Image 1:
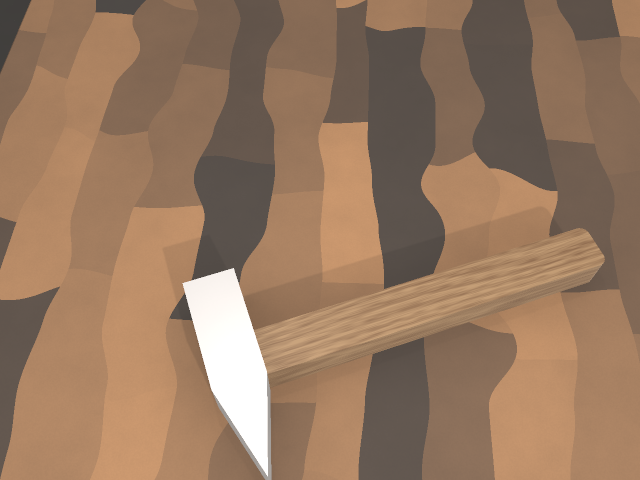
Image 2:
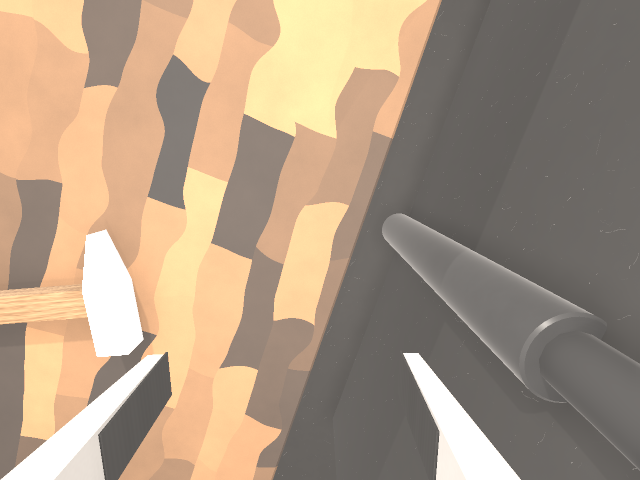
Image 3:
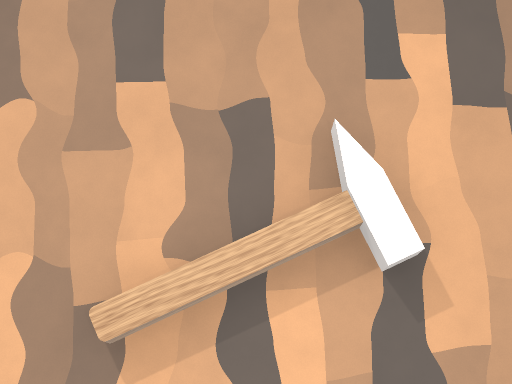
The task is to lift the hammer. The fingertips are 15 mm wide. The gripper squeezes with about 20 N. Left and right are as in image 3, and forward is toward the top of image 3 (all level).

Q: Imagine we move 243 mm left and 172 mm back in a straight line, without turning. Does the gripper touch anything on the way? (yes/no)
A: no
